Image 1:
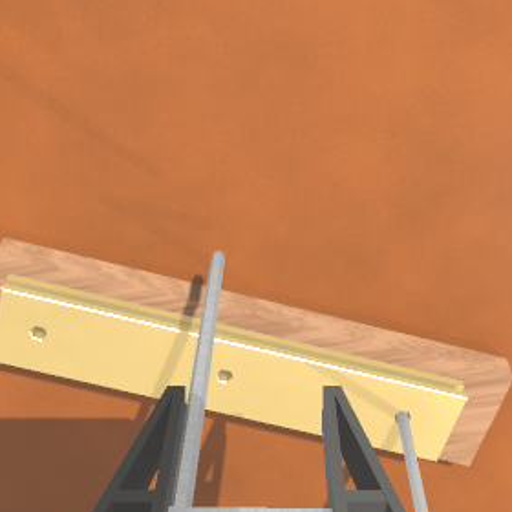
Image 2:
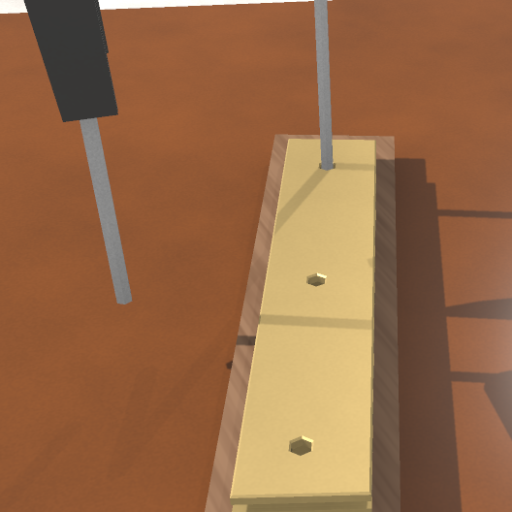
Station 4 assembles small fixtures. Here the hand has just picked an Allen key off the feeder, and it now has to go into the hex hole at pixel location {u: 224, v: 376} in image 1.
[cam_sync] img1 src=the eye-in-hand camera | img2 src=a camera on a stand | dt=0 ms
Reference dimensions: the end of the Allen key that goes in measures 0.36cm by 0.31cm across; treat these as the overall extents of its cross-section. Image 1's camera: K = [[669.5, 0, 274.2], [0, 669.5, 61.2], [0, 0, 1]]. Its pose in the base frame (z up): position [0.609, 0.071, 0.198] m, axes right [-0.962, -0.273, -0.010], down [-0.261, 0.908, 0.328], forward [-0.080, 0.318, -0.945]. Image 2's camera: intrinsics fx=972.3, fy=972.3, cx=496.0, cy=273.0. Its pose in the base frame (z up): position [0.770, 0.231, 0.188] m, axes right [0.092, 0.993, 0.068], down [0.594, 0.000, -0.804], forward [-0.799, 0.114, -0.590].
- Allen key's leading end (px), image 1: x=218, y=256
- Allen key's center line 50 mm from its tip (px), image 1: x=194, y=417
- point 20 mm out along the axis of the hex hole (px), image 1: x=218, y=437
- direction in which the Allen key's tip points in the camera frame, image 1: [0.01, -0.33, 0.94]
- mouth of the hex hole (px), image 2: x=316, y=279
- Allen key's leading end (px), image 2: x=124, y=300
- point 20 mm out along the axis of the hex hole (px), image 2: x=313, y=208
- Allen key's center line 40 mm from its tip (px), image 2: x=92, y=138
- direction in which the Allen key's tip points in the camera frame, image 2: [-0.07, 0.80, 0.59]
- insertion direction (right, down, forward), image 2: [-0.07, 0.80, 0.59]
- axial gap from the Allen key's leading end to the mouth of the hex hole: 3.2 mm
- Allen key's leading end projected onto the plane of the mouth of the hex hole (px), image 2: x=126, y=311
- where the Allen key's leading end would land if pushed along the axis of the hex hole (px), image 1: x=219, y=248
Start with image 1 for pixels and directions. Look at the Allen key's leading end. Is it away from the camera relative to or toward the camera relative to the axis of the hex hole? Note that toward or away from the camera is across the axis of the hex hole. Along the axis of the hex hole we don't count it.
toward
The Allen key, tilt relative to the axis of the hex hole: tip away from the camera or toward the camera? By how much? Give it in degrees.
0 deg
